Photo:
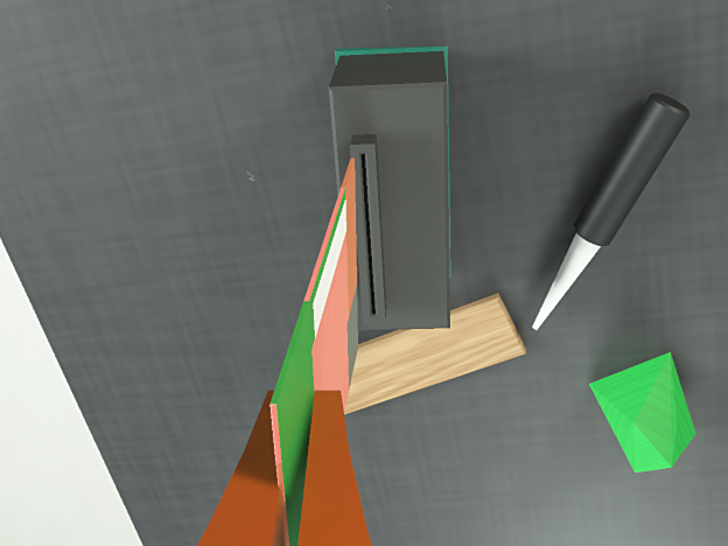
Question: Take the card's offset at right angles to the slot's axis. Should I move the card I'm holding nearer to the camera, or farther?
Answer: I should move it farther.

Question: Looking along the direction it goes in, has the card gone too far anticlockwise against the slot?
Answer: No

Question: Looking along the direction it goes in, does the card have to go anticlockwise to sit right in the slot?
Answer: Yes

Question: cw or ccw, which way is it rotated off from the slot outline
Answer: cw

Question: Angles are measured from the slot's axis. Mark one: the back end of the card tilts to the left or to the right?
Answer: left

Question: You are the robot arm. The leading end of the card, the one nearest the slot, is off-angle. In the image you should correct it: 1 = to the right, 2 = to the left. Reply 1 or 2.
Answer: 2

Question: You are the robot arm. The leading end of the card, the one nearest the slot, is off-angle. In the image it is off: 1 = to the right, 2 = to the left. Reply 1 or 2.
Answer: 1

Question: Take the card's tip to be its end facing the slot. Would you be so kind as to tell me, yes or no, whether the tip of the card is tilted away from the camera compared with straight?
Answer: No

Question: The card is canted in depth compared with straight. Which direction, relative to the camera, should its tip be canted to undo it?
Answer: Away from the camera

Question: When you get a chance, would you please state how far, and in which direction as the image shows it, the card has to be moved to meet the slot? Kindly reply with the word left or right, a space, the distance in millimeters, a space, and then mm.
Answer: right 3.0 mm
